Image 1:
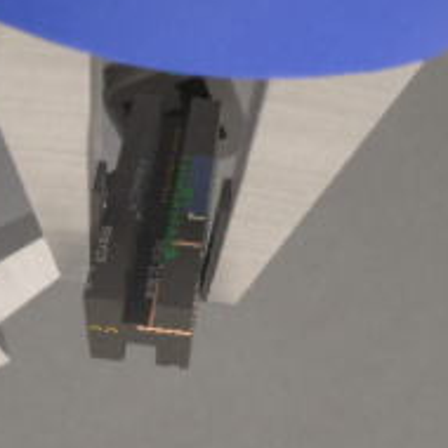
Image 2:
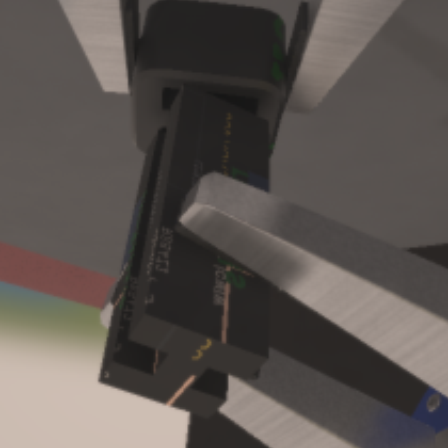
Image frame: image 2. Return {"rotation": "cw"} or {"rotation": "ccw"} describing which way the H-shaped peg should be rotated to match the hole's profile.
{"rotation": "ccw"}
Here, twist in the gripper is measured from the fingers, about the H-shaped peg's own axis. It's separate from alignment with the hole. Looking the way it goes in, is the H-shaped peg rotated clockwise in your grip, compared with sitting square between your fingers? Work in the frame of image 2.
No
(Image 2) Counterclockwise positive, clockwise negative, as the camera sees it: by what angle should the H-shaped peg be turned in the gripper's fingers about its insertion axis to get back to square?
-5.3°
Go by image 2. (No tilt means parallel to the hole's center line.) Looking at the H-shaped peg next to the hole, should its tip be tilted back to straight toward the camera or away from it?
Its tip should be tilted back toward the camera.
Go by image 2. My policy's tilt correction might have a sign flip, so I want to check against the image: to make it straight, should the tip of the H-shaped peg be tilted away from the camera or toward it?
The tip should be tilted toward the camera.
